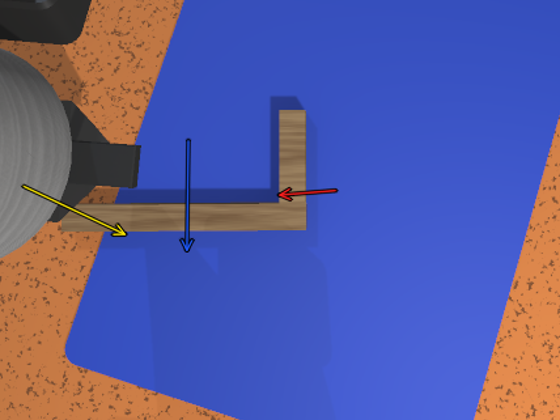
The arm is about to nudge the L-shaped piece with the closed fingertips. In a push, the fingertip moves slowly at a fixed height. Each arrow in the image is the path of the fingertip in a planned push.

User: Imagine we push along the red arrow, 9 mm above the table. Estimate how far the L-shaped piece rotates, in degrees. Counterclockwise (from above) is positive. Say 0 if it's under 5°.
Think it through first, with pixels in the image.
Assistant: The push goes from (335, 190) to (279, 195).
In the image, it goes mostly left.
The center of mass is at (216, 199).
The push's line passes through the center of mass.
Pushing left, through the center of mass, slides it with almost no turn.
Answer: 0
